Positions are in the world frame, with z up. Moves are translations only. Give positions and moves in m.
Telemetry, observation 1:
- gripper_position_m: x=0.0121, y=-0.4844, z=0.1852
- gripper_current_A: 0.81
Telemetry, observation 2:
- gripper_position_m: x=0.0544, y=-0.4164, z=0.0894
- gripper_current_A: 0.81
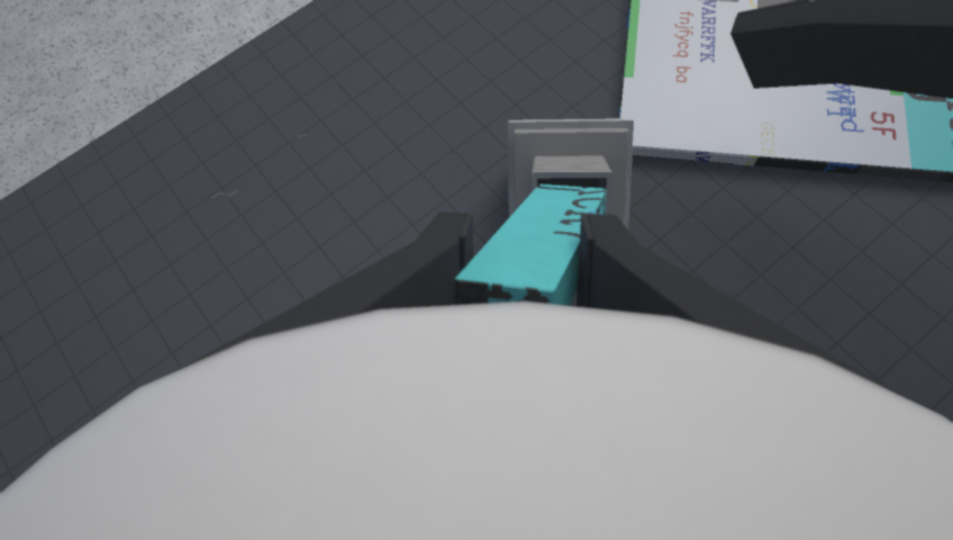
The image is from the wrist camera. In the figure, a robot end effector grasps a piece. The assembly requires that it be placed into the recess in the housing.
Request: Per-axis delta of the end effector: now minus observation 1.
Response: x=0.0423, y=0.0680, z=-0.0958
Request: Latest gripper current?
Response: 0.81 A
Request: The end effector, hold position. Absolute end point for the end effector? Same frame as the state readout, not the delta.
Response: x=0.0544, y=-0.4164, z=0.0894
